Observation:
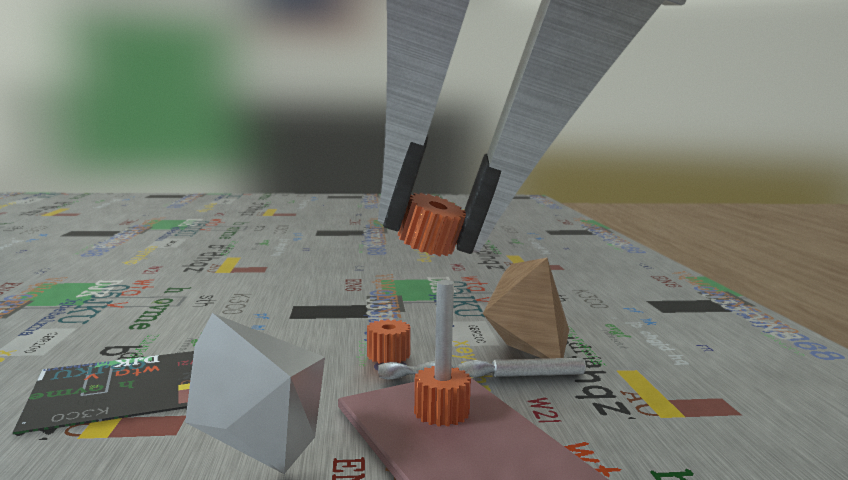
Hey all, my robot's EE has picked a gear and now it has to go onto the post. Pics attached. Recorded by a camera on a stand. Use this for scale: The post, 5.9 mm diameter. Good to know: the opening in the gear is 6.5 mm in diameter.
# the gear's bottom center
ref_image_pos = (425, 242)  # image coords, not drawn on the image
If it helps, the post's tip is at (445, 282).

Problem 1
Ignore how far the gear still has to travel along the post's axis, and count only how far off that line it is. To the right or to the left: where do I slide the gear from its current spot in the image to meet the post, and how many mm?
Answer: To the right, 7.1 mm
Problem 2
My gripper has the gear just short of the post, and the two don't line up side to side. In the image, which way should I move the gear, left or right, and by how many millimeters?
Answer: Right, 7.1 mm
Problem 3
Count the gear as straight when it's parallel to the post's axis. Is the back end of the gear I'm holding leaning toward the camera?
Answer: Yes.
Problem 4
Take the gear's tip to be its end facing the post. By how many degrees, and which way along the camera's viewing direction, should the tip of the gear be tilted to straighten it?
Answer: 8.7° toward the camera
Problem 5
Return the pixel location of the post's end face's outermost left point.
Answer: (436, 282)
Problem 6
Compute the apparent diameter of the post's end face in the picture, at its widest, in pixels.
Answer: 17 px
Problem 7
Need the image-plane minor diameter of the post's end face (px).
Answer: 5 px
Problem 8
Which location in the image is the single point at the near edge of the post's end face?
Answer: (445, 284)
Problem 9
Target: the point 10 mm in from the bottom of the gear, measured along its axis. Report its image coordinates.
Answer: (434, 215)
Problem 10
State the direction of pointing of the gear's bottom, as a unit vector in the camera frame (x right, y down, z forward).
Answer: [-0.30, 0.89, 0.35]
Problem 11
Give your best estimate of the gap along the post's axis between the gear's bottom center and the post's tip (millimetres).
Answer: 13.9 mm
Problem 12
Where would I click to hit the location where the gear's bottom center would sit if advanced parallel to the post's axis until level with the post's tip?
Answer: (424, 281)
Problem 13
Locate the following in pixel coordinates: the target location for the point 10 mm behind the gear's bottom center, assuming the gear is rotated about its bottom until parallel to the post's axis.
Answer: (426, 213)
